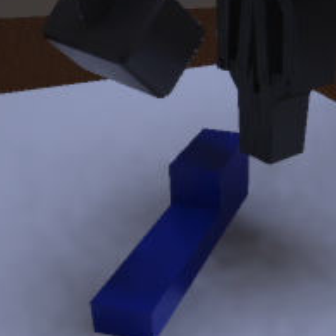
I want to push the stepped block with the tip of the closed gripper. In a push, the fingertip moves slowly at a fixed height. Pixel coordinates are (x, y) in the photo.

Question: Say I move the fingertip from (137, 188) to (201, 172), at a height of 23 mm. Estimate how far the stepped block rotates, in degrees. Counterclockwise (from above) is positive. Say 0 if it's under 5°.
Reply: -16
